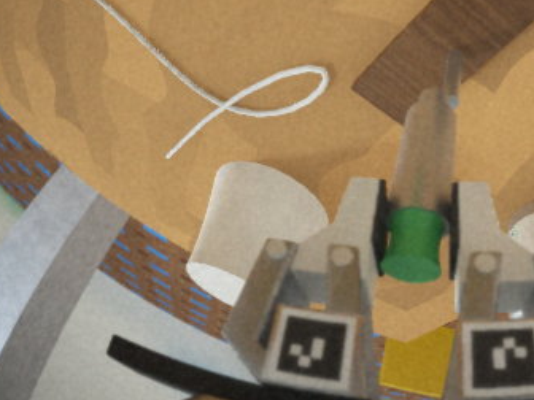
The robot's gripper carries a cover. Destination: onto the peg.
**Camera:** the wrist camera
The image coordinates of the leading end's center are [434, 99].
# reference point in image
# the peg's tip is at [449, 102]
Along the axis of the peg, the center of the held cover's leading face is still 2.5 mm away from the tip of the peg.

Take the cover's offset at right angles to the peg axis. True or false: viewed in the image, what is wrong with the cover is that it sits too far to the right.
False
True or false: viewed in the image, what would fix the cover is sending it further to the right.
True
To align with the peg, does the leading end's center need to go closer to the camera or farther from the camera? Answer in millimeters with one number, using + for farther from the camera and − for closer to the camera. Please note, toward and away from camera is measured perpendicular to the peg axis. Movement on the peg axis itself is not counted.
2
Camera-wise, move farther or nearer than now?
Farther
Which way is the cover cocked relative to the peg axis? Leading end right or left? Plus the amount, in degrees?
left, 1.2°
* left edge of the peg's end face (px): [440, 100]
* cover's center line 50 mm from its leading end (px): [418, 212]
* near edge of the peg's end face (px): [451, 94]
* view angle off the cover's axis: 37.9°
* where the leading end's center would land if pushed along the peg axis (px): [435, 95]
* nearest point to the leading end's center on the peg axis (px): [449, 106]
